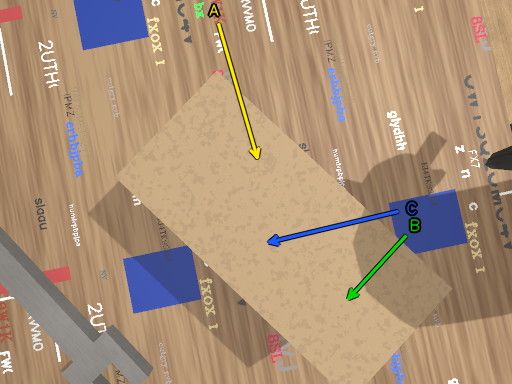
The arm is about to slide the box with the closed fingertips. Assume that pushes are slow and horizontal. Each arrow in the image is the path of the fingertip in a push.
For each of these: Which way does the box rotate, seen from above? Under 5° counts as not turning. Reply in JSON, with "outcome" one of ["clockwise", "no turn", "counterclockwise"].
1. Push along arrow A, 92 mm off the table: {"outcome": "counterclockwise"}
